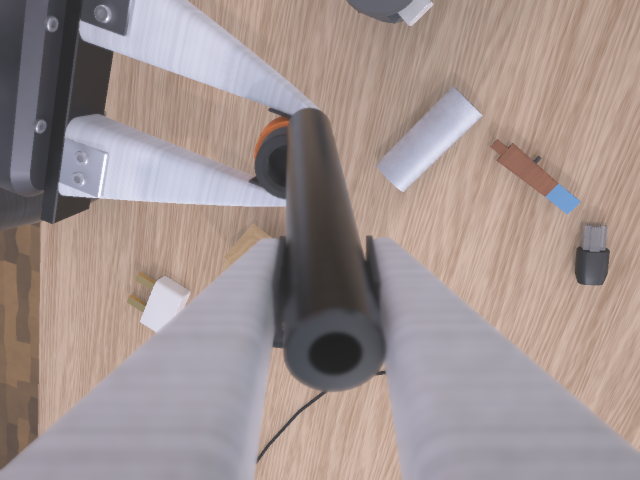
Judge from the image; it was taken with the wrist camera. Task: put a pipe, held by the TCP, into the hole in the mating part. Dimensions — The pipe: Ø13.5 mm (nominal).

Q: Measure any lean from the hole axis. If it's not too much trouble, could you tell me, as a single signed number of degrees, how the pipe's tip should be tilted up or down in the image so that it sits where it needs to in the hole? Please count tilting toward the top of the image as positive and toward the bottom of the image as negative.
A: -3°
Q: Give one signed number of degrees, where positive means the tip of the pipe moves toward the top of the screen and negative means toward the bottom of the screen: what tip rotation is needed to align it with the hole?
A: -3
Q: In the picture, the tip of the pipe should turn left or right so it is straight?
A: right
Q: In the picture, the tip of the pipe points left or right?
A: left
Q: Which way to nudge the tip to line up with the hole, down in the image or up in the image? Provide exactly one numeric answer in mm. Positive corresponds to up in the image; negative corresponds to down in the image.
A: -12.2
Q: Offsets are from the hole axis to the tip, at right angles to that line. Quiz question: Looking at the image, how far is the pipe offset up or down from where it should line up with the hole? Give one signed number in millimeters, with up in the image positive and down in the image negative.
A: +12.2 mm
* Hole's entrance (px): (288, 167)
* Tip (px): (309, 129)
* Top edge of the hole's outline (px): (287, 146)
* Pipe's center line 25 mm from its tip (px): (312, 155)
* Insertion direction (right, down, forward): [0.01, -0.40, 0.92]
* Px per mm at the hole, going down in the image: 3.1
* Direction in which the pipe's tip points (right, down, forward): [-0.05, -0.45, 0.89]
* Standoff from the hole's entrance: 0.7 mm
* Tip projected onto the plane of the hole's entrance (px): (309, 129)
